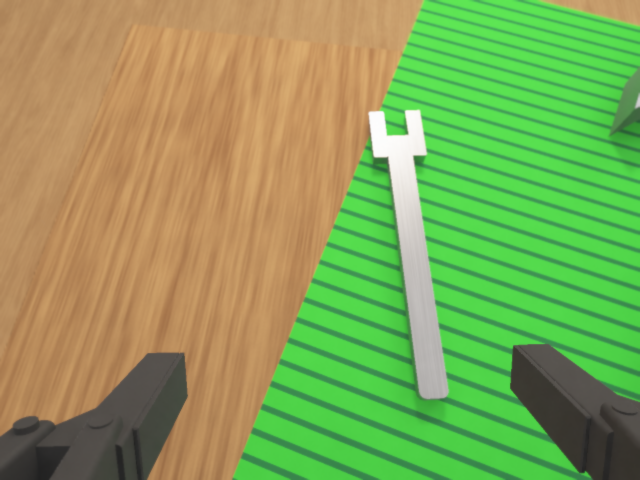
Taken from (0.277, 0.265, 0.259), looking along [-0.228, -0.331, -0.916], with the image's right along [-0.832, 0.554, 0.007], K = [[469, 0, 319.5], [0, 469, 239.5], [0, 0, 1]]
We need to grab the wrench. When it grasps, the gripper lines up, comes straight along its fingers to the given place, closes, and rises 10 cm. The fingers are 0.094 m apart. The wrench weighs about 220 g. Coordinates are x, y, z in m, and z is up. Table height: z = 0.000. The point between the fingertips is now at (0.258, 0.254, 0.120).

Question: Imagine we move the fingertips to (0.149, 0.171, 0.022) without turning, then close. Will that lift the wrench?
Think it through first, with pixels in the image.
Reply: Open fingertips: (329, 171) and (488, 168)
Their height above the table: 0.022 m
Way in: clear.
Between the pads: nothing. They close 0.011 m short of it.
Answer: No

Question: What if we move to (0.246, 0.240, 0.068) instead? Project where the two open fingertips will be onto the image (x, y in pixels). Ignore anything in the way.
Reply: (229, 345) and (461, 340)

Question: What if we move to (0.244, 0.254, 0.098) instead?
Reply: (240, 359) and (517, 352)
